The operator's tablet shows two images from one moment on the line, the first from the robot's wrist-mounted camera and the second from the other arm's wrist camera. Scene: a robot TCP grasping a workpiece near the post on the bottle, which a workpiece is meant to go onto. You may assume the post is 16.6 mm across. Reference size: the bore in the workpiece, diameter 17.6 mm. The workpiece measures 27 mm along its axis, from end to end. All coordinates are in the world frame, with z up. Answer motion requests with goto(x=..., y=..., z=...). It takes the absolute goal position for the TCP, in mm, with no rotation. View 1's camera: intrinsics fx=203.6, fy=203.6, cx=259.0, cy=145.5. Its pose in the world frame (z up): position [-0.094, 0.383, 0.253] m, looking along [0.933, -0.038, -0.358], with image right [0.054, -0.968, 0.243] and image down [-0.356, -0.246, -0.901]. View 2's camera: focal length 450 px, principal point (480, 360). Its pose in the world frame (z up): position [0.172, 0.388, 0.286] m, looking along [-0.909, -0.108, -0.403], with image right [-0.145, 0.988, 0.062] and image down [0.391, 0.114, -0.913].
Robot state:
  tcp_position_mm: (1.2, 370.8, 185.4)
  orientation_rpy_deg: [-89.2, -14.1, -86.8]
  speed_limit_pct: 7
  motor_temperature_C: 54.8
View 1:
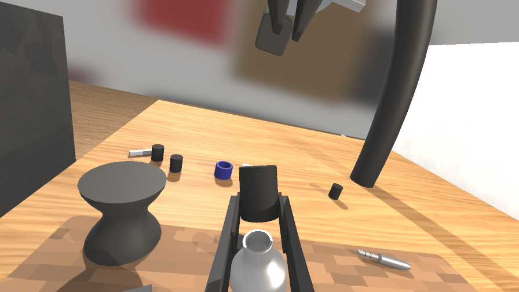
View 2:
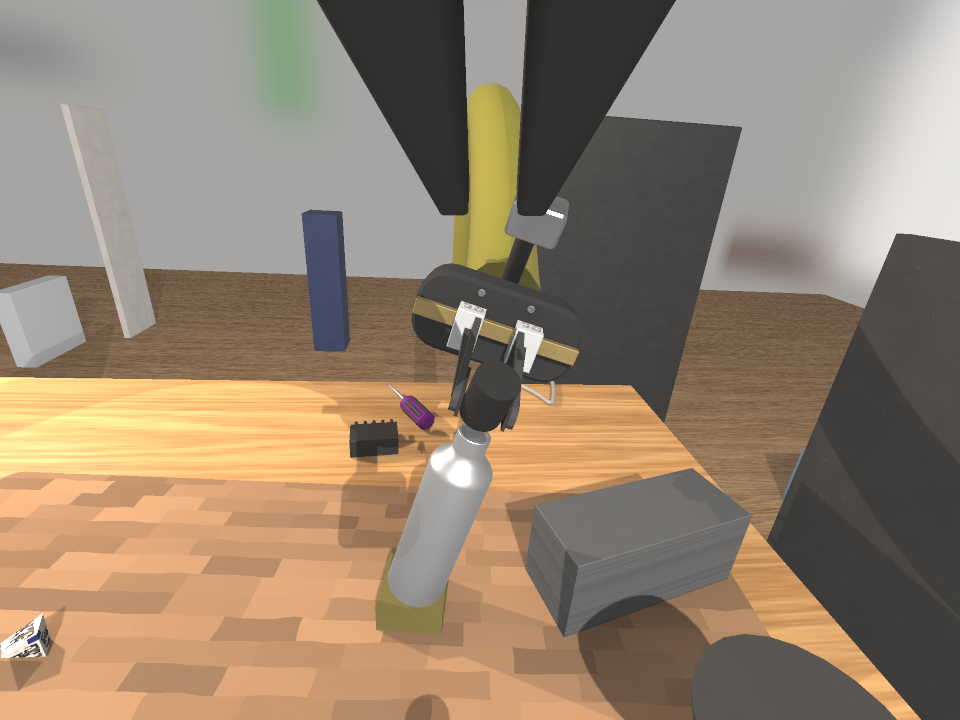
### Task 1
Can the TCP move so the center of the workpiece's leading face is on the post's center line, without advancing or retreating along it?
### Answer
goto(x=-2.0, y=372.1, z=185.0)
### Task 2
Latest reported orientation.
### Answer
[-89.2, -14.1, -86.8]
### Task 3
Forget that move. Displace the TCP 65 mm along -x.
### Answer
goto(x=-63.8, y=370.8, z=185.4)
